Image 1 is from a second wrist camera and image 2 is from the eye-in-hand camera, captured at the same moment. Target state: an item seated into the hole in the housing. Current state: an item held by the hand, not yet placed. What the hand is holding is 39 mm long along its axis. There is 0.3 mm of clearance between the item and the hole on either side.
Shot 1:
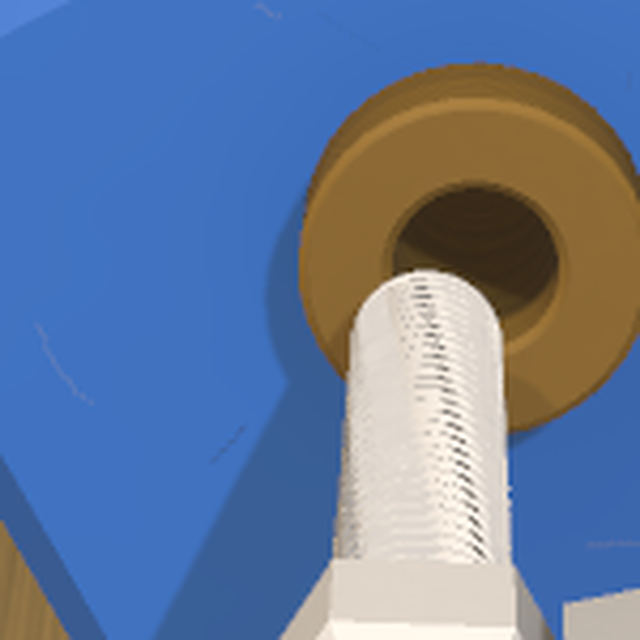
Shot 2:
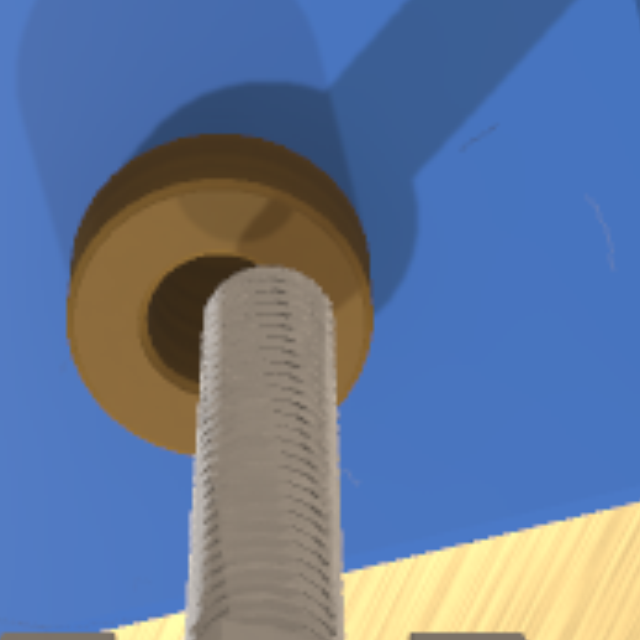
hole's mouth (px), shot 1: [475, 272]
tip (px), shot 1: [426, 340]
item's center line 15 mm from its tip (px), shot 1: [423, 483]
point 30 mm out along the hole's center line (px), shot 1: [472, 569]
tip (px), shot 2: [268, 323]
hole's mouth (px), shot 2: [219, 324]
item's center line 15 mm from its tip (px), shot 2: [266, 489]
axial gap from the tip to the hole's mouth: 2.8 mm
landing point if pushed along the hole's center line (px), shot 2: [268, 295]
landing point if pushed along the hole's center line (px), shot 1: [427, 317]

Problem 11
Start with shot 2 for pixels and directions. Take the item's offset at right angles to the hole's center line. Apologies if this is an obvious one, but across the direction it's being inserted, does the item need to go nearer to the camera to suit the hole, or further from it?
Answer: further

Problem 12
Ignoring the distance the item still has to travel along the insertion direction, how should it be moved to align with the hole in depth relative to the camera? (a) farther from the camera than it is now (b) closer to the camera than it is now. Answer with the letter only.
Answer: a

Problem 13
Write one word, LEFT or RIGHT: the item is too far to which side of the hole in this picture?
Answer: RIGHT

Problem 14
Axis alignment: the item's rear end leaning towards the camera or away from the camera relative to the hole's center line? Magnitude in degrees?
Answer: 0°

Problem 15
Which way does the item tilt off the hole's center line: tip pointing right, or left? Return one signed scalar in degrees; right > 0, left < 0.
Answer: 0
